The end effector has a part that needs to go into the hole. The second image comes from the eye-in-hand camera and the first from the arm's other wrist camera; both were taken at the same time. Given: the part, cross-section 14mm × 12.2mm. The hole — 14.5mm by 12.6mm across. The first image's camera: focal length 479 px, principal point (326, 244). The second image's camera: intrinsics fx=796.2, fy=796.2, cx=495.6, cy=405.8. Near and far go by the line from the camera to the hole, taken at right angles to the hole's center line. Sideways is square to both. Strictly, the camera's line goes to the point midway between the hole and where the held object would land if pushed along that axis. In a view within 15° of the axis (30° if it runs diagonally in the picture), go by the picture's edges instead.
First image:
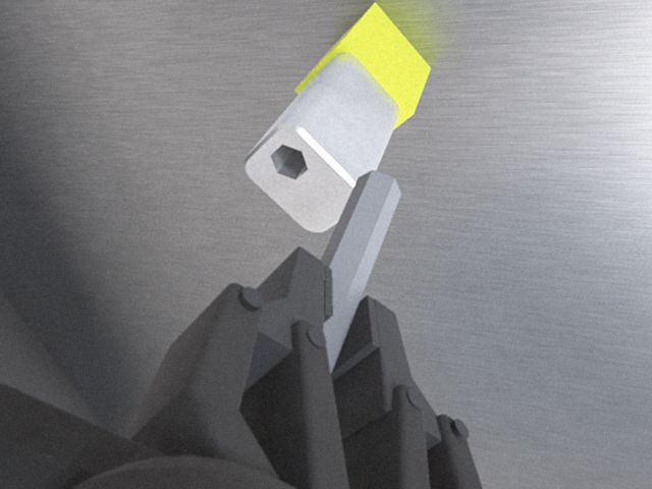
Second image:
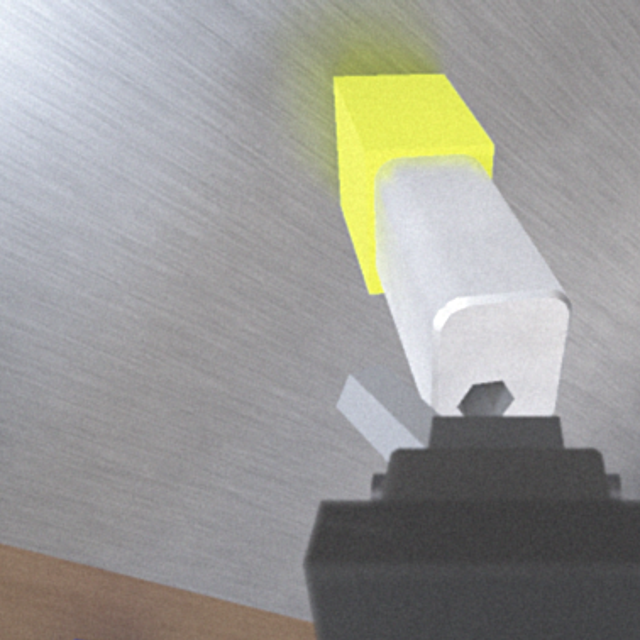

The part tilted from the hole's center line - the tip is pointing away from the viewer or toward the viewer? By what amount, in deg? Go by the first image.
Toward, 19°

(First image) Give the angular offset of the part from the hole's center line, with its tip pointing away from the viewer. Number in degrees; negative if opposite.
-19

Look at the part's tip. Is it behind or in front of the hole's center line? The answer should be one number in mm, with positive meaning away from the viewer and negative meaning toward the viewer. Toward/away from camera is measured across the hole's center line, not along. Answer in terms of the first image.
-22.0
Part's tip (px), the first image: (380, 183)
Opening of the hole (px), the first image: (289, 162)
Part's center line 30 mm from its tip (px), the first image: (345, 265)
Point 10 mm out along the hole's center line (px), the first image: (278, 177)
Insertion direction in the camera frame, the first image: [0.29, -0.62, 0.72]
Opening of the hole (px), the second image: (486, 402)
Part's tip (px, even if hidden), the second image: (367, 393)
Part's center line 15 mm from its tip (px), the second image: (404, 429)
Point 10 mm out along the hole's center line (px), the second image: (498, 430)
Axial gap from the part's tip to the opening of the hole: 15.8 mm
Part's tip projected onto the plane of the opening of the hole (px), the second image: (354, 346)
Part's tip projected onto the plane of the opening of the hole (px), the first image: (390, 158)
